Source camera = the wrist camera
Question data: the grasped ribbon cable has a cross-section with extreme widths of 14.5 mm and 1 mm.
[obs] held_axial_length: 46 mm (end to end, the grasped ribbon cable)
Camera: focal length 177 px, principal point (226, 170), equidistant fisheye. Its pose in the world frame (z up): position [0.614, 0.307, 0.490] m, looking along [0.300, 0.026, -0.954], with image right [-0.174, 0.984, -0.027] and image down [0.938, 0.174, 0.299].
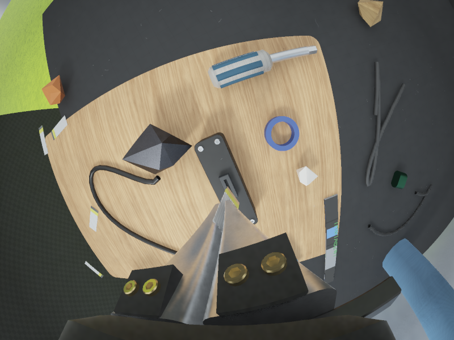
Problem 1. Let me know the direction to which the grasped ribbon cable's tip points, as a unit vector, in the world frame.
[0.04, 0.12, -0.99]
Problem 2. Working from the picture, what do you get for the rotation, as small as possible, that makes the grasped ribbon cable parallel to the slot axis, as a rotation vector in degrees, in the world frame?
[-7, 2, 0]
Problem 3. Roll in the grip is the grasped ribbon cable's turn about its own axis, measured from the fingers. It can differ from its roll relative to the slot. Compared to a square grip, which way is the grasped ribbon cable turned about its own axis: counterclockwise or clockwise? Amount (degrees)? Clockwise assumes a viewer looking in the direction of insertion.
Counterclockwise, 11.6 degrees
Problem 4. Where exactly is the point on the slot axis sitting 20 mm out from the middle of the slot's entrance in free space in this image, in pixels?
(228, 198)
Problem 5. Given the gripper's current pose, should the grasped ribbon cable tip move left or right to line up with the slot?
Left
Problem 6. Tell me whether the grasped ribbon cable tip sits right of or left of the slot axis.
Right
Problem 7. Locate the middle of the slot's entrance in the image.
(228, 187)
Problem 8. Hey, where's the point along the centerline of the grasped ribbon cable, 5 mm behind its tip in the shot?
(232, 197)
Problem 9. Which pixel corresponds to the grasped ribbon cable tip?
(233, 195)
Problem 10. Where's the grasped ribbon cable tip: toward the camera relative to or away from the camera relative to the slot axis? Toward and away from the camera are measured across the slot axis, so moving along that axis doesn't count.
Toward
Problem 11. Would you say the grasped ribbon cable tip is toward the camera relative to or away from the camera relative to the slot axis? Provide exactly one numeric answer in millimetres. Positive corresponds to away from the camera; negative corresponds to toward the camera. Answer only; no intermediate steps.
-6
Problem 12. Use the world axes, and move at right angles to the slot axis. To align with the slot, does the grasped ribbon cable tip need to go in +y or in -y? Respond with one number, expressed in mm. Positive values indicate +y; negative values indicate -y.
-2
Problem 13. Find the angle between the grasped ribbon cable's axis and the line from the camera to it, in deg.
22.7 degrees
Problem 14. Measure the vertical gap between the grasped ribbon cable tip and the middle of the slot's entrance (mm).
27 mm
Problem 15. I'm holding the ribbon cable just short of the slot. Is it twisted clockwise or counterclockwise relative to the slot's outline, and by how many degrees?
Counterclockwise, 11.8 degrees.
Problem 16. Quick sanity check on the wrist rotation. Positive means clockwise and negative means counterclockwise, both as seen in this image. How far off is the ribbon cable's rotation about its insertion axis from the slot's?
-11.8°
